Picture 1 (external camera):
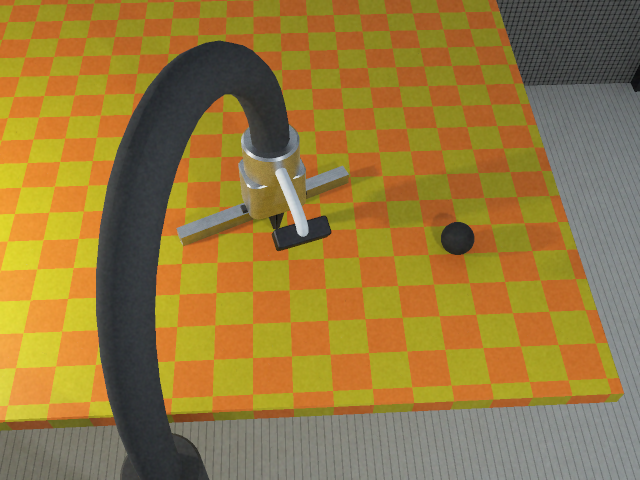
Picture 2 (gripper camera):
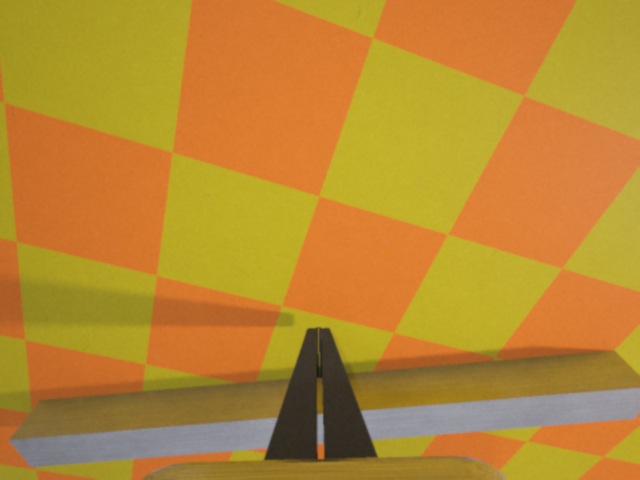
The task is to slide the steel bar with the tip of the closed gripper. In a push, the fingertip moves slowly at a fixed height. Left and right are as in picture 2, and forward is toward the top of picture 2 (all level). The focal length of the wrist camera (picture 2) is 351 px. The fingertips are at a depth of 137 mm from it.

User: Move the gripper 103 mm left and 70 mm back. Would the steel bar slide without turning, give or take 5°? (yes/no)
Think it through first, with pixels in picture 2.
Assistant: The push goes from [318, 333] to [104, 446].
In picture 2, it goes mostly left.
The center of mass is at [321, 408]. Projected to the push's height, it's at [321, 402].
The push's line passes above the center of mass.
Pushing left, above the center of mass, turns it counterclockwise.
Answer: no

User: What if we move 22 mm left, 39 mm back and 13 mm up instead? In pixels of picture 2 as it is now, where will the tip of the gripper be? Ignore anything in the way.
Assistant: [265, 429]

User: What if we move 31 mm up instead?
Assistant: [319, 403]
